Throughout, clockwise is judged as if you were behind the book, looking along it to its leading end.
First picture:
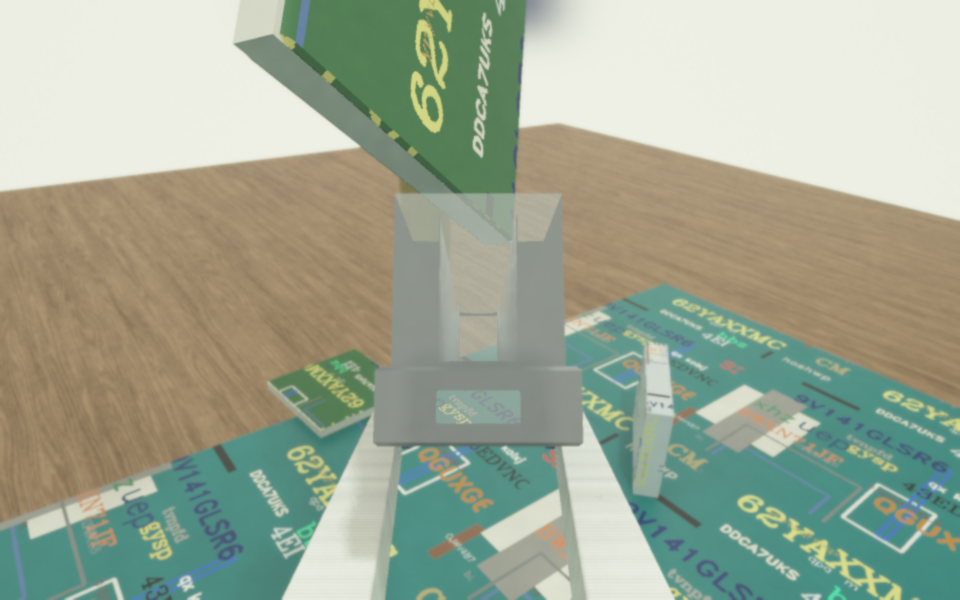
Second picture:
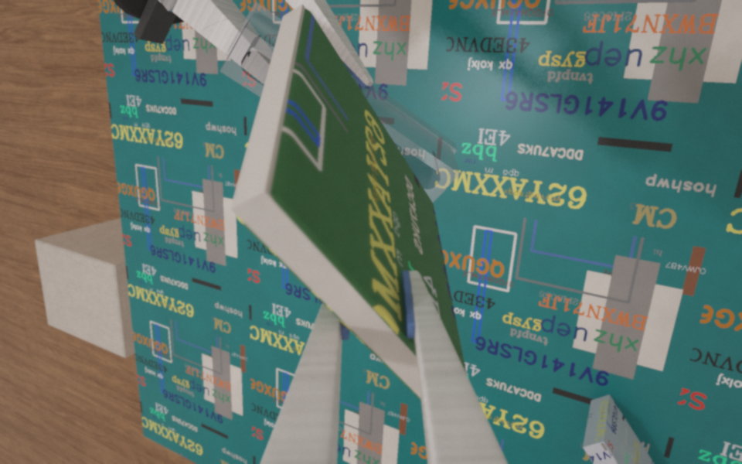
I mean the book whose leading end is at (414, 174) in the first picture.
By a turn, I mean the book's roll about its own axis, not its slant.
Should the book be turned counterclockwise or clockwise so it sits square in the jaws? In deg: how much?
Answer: 28° clockwise
